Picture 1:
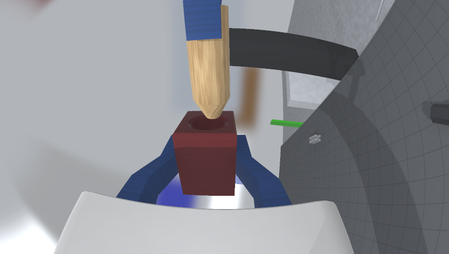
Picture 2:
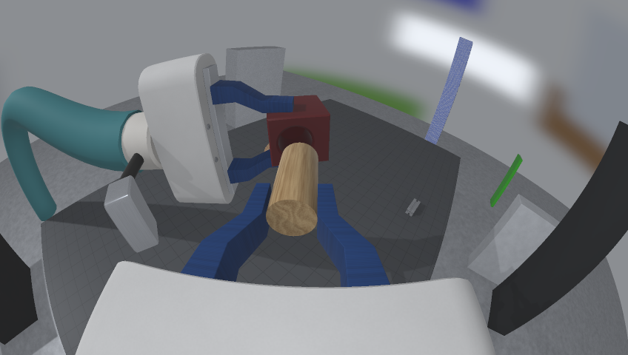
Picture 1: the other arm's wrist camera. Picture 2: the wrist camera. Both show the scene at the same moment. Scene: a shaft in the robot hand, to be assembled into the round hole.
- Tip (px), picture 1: (212, 115)
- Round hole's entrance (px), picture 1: (208, 121)
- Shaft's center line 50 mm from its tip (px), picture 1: (208, 53)
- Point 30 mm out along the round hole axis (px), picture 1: (206, 84)
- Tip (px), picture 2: (301, 148)
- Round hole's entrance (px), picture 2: (295, 143)
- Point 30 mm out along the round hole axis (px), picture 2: (300, 161)
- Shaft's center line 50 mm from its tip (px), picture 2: (296, 184)
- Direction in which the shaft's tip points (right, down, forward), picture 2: [0.02, -0.57, 0.82]
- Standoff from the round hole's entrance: 4 mm
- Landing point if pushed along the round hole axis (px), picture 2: (300, 146)
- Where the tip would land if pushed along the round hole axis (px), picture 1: (213, 119)
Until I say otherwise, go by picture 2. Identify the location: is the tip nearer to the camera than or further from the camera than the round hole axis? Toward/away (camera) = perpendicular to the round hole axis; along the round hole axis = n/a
Further
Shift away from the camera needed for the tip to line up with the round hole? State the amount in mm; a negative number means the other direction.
-5
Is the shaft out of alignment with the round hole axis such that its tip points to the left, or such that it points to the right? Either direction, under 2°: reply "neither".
Right
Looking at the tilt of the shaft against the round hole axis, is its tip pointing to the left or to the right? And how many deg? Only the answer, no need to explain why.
Right, 11°
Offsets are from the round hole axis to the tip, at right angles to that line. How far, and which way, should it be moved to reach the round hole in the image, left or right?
3 mm left
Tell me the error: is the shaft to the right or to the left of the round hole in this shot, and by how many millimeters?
To the right, 3 millimeters
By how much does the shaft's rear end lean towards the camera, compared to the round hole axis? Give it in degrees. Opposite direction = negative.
4
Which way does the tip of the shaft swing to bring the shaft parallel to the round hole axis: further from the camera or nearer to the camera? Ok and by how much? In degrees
Nearer, 4°
